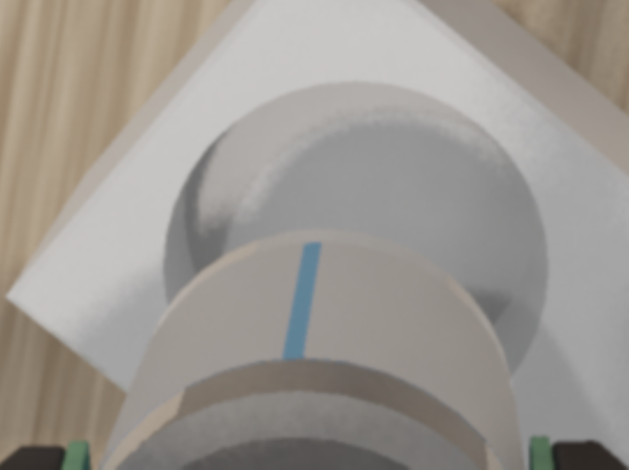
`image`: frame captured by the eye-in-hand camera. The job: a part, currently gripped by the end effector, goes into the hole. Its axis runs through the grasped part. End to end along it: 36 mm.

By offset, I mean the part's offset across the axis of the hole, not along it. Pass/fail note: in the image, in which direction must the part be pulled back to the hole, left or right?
Right

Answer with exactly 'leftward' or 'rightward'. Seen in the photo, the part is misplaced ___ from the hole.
leftward

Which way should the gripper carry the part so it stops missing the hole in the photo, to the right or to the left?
It should carry it to the right.
